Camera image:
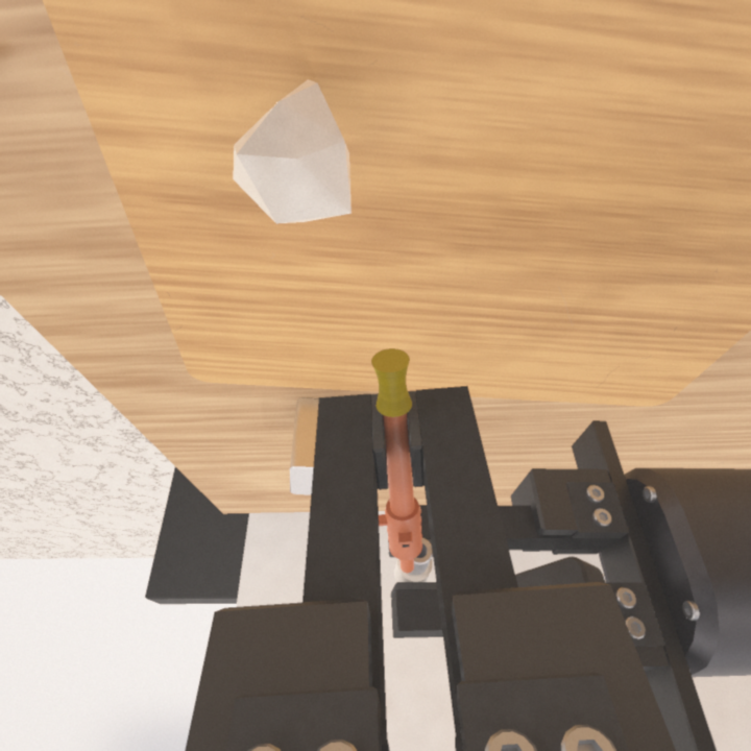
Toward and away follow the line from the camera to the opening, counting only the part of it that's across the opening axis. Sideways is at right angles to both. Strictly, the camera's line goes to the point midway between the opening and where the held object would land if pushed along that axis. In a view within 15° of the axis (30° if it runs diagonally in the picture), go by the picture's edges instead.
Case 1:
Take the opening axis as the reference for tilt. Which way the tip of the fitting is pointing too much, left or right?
It points too much to the right.
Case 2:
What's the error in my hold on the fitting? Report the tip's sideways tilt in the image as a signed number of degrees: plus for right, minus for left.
12°
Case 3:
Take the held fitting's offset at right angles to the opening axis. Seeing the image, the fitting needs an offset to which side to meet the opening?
The right
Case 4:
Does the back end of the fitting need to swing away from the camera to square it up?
No
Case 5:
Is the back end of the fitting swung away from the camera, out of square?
Yes
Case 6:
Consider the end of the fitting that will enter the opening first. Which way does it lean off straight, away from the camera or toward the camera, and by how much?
Toward the camera, 11°
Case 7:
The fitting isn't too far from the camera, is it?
No, it isn't.
